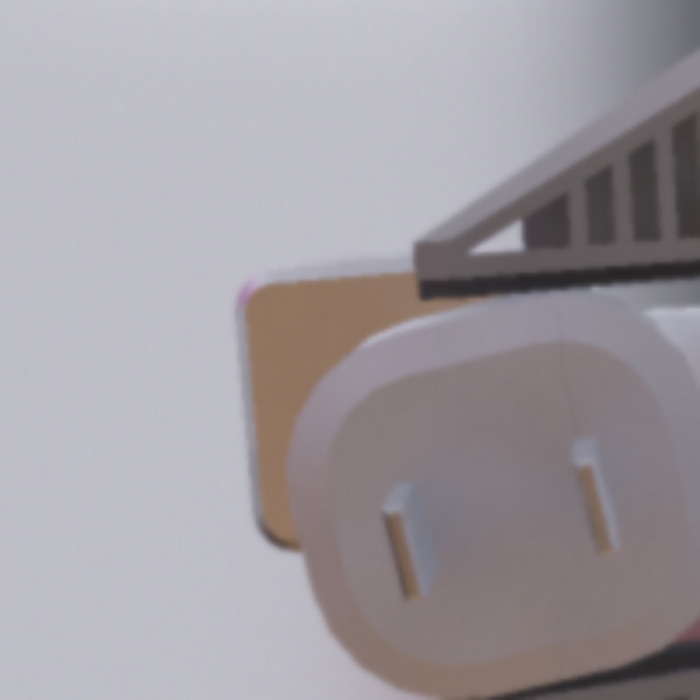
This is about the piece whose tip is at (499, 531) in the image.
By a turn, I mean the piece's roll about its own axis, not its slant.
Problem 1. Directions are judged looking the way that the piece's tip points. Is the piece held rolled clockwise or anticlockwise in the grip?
clockwise
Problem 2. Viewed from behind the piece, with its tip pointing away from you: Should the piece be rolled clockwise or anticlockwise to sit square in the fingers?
anticlockwise
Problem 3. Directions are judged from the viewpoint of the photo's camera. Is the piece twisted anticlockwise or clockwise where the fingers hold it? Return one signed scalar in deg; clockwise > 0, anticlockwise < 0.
-11
